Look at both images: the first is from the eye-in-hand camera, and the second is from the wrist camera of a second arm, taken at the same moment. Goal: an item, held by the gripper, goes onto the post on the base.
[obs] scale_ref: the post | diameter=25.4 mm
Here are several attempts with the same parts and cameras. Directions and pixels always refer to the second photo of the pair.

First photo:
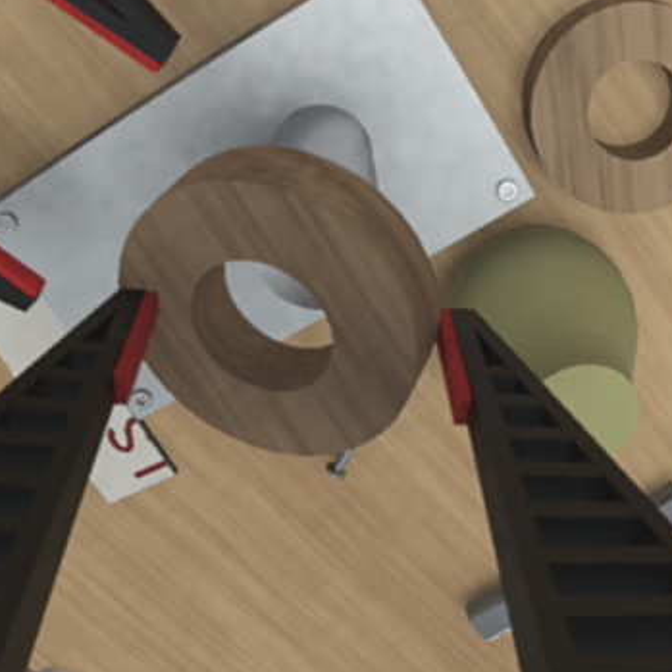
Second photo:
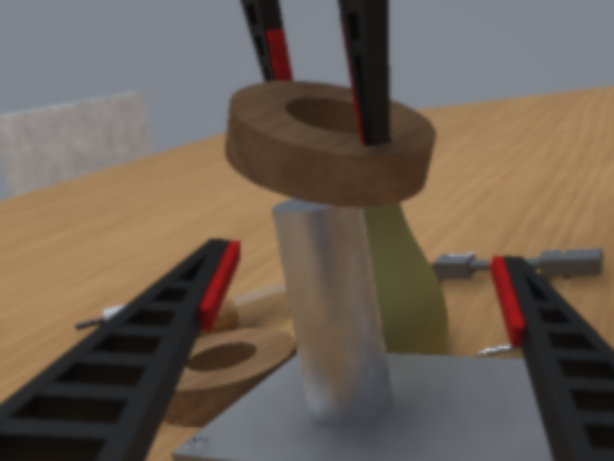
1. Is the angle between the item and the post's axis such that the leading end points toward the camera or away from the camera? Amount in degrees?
away, 16 deg
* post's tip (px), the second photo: (316, 201)
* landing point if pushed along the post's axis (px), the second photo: (333, 200)

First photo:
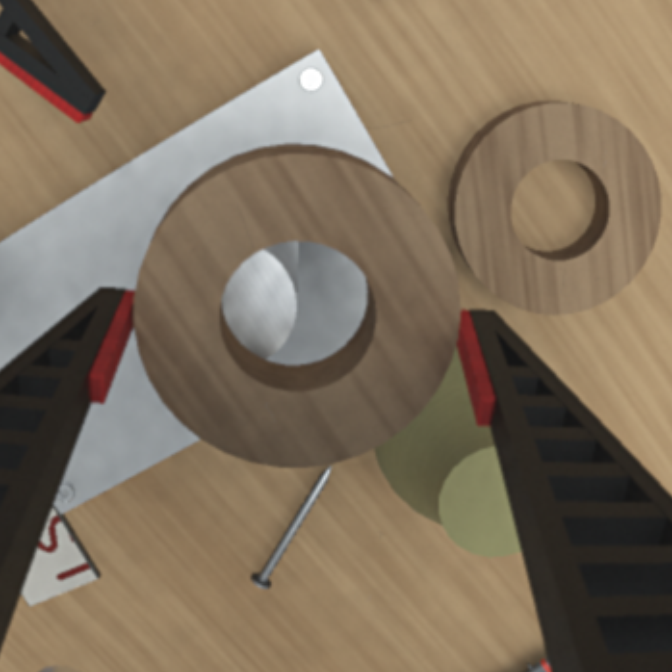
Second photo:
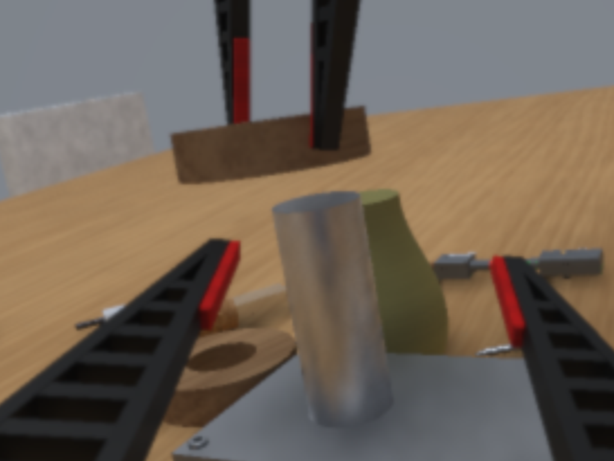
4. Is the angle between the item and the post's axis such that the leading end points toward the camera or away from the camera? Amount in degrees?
toward, 4 deg
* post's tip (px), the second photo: (316, 201)
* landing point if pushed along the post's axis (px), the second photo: (283, 201)

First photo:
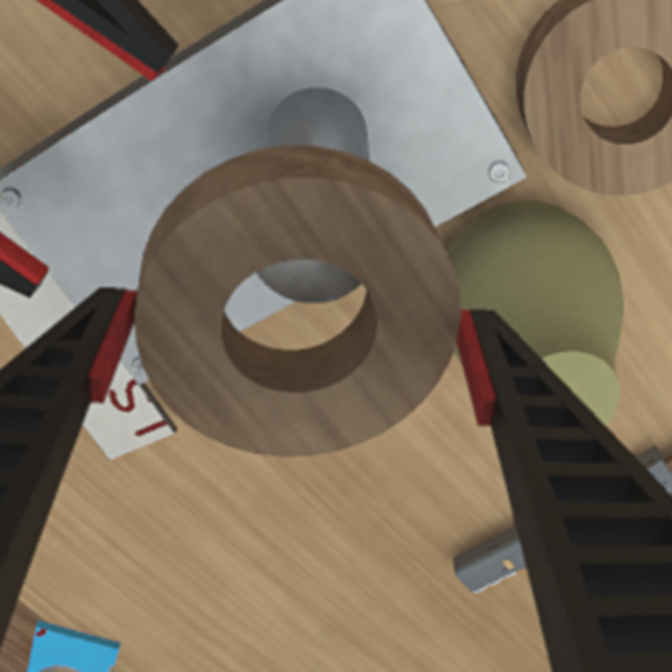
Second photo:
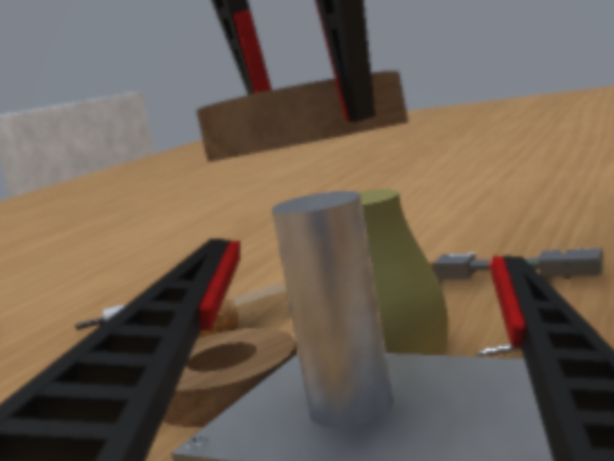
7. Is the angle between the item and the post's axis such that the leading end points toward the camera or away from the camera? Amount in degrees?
toward, 6 deg
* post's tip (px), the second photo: (316, 201)
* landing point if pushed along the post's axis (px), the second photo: (320, 202)

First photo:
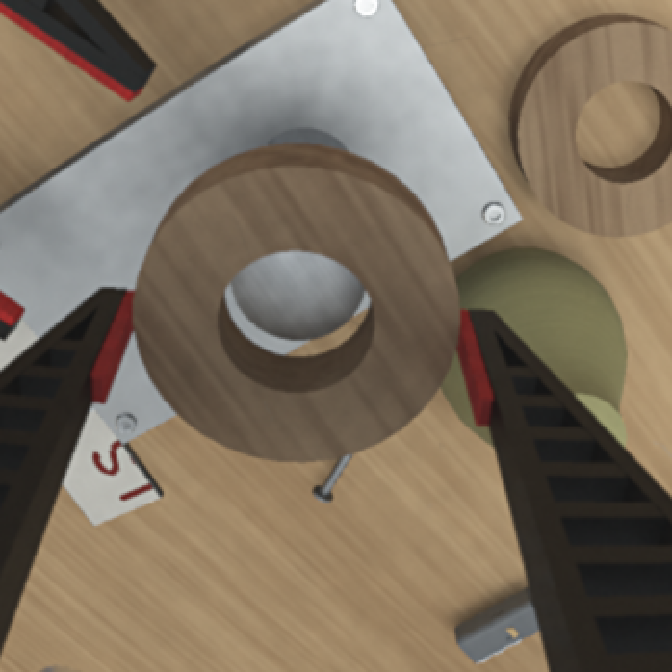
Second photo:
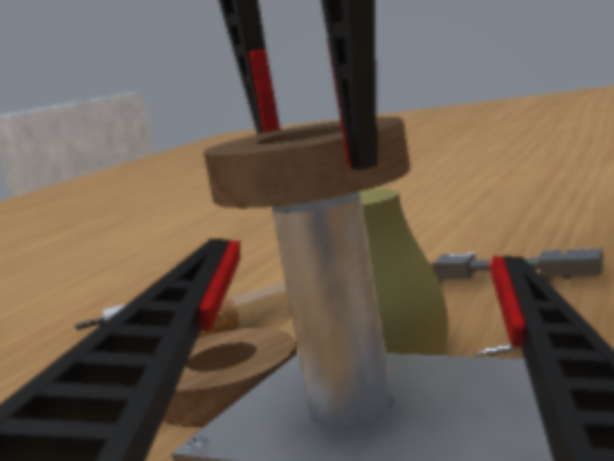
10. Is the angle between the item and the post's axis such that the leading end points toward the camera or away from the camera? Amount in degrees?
0 deg
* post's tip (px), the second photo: (316, 201)
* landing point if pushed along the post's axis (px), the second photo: (316, 201)

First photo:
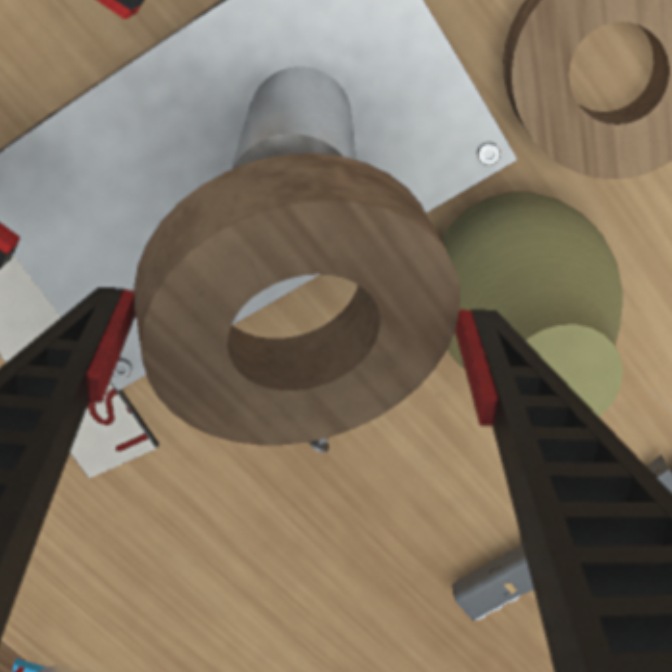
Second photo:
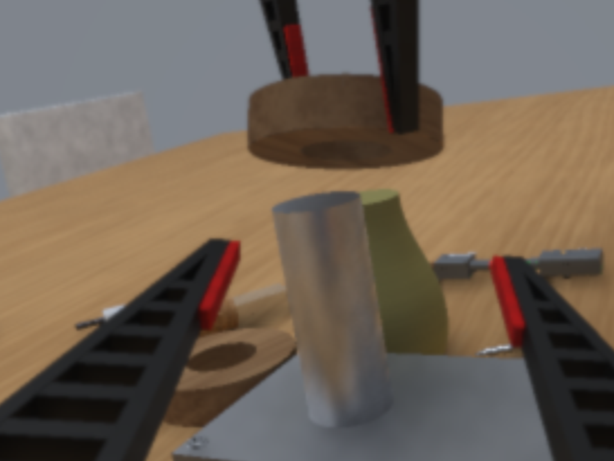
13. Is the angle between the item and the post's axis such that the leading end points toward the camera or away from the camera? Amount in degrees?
toward, 20 deg
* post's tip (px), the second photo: (316, 201)
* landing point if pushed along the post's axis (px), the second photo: (353, 192)

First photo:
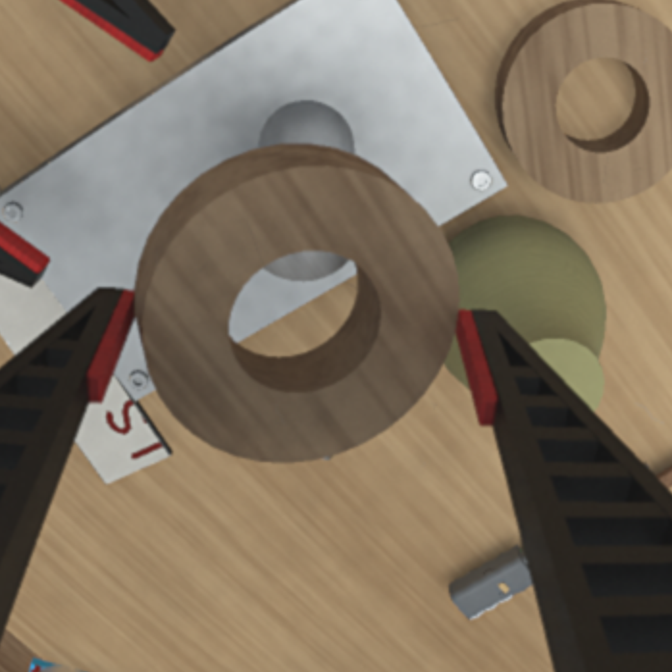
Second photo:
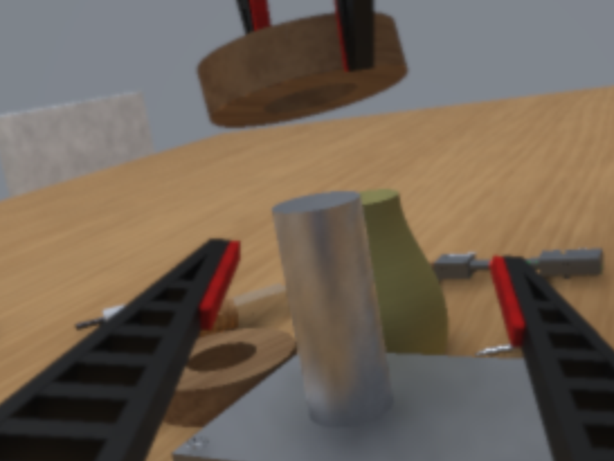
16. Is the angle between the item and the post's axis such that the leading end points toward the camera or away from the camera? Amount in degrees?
toward, 14 deg
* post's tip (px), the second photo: (316, 201)
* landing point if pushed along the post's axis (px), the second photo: (328, 199)
